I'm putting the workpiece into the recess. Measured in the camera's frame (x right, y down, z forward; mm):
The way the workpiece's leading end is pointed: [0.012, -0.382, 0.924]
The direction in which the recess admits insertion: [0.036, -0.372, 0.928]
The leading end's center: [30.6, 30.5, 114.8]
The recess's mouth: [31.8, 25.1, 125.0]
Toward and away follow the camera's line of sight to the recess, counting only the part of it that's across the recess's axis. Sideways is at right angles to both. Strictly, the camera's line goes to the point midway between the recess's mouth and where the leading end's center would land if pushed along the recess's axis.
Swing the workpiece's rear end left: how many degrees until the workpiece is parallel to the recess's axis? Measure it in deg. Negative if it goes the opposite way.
1.1
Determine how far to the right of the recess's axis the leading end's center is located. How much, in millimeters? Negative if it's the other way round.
-1.2
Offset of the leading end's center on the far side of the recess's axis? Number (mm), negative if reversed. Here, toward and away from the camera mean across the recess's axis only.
0.9
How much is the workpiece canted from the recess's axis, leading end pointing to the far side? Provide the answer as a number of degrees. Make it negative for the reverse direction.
-1.1
